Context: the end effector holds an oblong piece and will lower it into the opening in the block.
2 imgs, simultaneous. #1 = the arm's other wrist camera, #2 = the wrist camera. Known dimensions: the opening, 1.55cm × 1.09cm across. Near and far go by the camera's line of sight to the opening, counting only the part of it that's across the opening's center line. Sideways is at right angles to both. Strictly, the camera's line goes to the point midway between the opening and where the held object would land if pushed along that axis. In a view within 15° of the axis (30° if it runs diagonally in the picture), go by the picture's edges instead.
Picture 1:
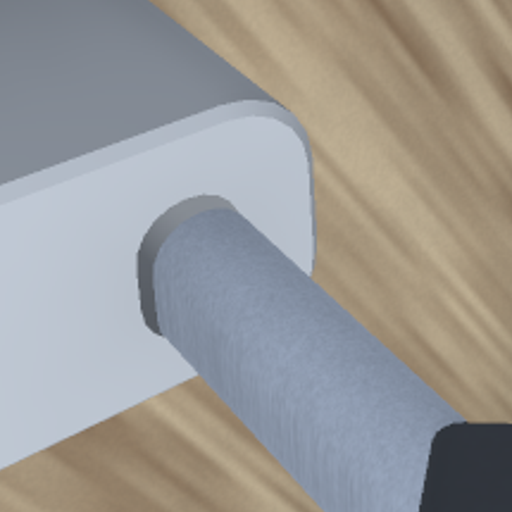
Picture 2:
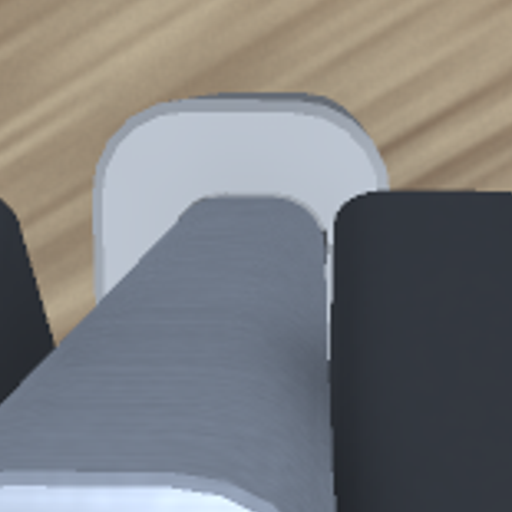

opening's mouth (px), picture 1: (192,267)
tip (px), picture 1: (203,276)
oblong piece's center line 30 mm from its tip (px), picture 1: (380,453)
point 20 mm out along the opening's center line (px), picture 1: (301,376)
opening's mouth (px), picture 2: (249,248)
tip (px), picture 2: (248,249)
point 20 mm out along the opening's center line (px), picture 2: (234,282)
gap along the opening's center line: 2.0 mm
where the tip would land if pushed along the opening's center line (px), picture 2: (249,246)
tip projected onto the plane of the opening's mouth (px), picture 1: (193,266)
